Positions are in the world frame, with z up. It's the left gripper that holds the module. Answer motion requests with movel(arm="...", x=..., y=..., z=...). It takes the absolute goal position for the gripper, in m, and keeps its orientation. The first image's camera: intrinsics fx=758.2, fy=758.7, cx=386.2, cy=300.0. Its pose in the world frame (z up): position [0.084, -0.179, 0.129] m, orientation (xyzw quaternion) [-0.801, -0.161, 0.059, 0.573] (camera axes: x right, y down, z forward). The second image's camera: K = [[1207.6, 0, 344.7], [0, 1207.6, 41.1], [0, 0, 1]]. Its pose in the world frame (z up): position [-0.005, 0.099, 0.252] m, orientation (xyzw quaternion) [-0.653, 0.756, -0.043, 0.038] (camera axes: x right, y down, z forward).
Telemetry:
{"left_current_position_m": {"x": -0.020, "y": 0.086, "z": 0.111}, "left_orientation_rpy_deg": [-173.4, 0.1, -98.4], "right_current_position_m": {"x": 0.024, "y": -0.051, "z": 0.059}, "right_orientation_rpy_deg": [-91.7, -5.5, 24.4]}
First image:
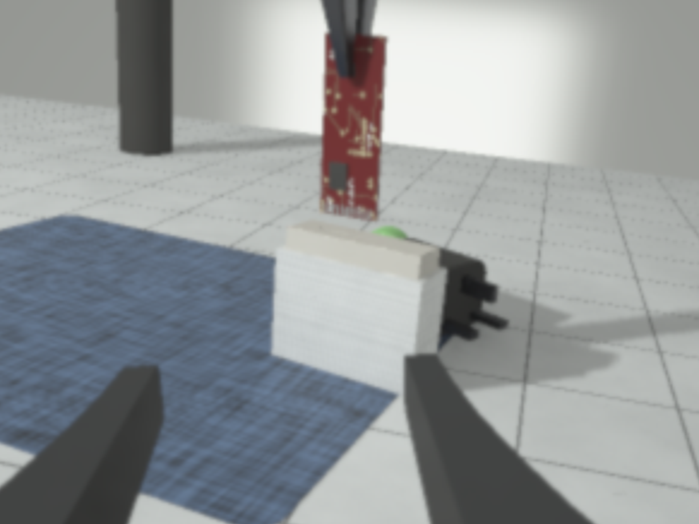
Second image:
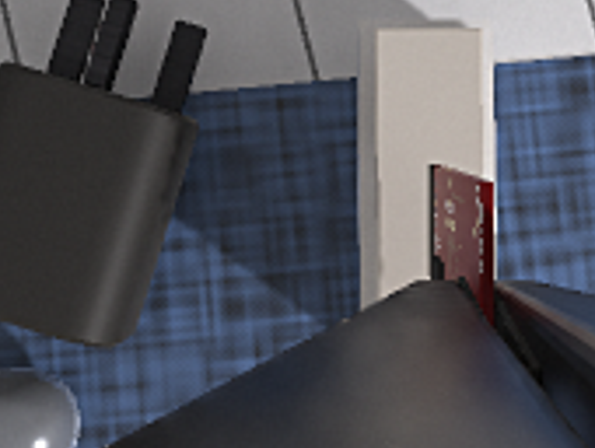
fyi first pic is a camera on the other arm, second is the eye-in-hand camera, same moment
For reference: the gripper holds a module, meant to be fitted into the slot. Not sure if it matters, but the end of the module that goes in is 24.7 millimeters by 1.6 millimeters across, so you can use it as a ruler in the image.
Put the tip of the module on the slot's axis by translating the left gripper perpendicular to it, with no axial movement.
movel(arm="left", x=-0.020, y=0.086, z=0.111)

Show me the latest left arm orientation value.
[-173.4, 0.1, -98.4]

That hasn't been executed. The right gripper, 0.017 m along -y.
movel(arm="right", x=0.024, y=-0.068, z=0.059)
